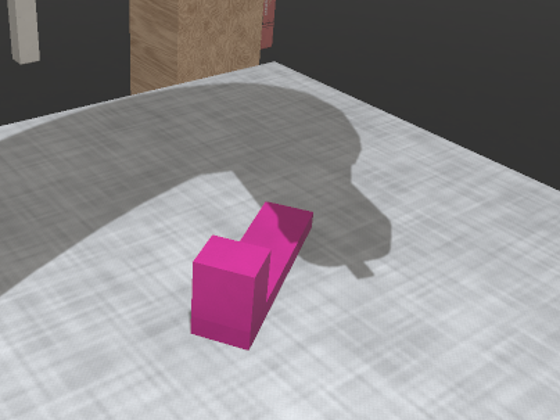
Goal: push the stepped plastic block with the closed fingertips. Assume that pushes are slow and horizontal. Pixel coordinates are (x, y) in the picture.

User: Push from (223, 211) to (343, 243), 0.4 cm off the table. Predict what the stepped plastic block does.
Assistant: It slides, and turns clockwise by about 40° (seen from above).

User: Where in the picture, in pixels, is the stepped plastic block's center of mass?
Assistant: (248, 272)

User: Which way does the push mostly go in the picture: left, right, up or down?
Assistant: right
